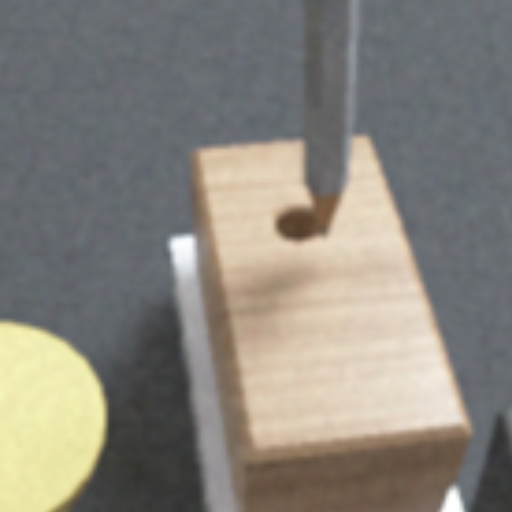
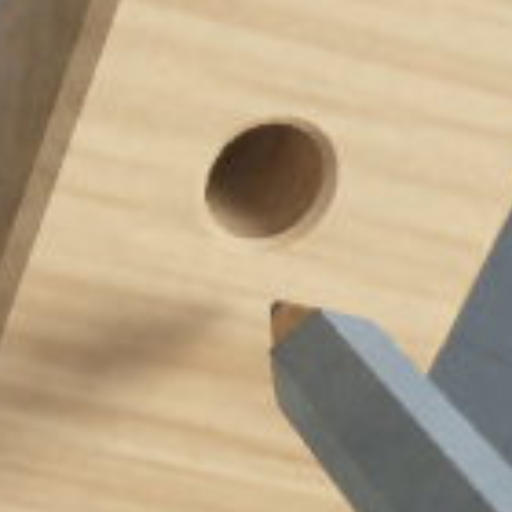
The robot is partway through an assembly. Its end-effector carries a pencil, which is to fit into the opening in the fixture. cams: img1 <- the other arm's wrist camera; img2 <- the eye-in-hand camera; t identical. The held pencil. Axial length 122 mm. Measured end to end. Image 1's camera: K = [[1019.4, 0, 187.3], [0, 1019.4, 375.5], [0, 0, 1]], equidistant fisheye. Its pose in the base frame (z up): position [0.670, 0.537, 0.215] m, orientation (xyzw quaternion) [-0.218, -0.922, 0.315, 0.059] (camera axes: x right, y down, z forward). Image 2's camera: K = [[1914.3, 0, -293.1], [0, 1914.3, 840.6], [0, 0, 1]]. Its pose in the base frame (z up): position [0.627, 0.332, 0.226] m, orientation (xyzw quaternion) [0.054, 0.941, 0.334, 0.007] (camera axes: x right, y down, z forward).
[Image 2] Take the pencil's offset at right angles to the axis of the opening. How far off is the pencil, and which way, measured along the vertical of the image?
9.7 mm toward the bottom
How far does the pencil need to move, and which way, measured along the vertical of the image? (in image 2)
9.7 mm toward the top
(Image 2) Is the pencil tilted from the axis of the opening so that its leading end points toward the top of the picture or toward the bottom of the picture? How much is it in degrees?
down, 5°
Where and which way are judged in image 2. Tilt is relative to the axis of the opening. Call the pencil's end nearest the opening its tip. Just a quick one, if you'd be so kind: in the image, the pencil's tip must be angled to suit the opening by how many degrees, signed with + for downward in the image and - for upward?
-5°
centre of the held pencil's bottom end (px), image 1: (324, 237)
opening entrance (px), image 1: (297, 222)
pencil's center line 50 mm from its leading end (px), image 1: (330, 31)
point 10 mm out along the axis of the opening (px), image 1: (299, 189)
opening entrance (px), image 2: (267, 186)
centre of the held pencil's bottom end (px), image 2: (276, 306)
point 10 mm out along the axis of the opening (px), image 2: (296, 229)
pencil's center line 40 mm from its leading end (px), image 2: (422, 481)
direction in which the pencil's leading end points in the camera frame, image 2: [-0.02, -0.56, 0.83]
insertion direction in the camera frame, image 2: [-0.02, -0.63, 0.78]
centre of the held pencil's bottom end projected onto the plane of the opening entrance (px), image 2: (267, 290)
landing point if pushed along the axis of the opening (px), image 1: (323, 249)
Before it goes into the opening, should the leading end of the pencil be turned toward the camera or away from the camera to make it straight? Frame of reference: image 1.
away
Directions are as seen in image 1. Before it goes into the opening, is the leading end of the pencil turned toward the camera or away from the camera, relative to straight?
toward
